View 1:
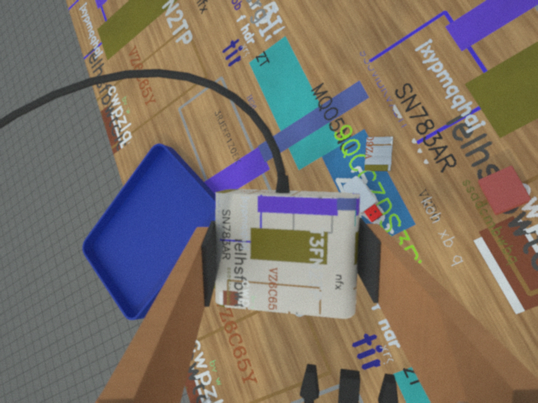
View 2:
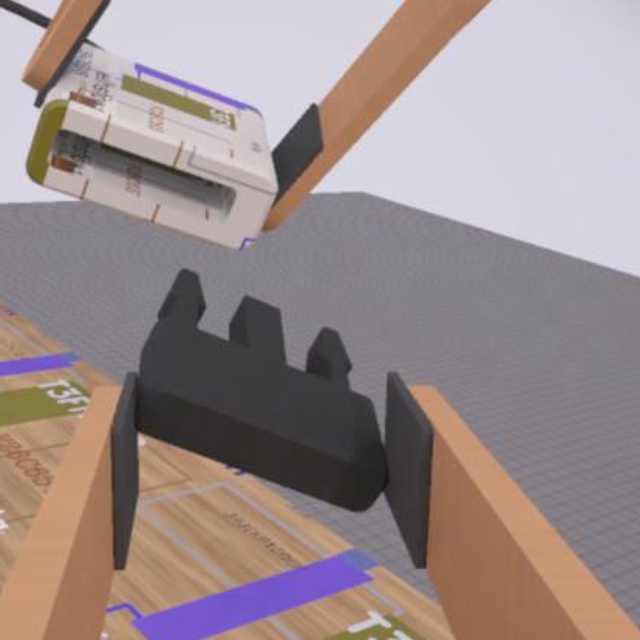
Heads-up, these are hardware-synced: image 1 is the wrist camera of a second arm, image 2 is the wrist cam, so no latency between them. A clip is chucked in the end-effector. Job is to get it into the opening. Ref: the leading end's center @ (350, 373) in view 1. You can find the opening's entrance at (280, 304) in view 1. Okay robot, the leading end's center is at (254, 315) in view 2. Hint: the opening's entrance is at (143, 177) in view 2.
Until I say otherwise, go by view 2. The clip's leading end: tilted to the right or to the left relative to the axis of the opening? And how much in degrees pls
Right, 2°
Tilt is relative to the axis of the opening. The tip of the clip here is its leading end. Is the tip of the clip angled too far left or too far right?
Too far right
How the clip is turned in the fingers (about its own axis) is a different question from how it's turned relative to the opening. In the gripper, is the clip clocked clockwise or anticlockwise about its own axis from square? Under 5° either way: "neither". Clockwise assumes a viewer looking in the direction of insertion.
Clockwise
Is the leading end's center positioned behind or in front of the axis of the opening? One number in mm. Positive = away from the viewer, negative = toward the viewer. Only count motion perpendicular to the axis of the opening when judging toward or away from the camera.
+16.7
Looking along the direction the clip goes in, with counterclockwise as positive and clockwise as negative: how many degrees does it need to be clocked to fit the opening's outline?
4°
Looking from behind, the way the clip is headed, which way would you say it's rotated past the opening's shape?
Clockwise.
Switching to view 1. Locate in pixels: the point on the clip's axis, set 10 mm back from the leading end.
(348, 399)
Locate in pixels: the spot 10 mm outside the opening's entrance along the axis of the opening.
(280, 331)
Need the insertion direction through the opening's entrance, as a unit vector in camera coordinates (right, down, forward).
[0.01, -0.99, -0.11]
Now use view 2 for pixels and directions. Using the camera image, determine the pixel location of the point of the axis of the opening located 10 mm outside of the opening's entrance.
(142, 198)
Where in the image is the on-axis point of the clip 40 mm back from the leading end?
(264, 445)
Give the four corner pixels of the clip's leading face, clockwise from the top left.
(181, 266), (340, 332), (322, 361), (166, 297)
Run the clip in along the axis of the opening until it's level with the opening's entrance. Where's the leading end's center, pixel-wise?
(245, 250)
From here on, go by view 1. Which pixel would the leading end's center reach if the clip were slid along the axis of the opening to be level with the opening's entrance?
(352, 303)
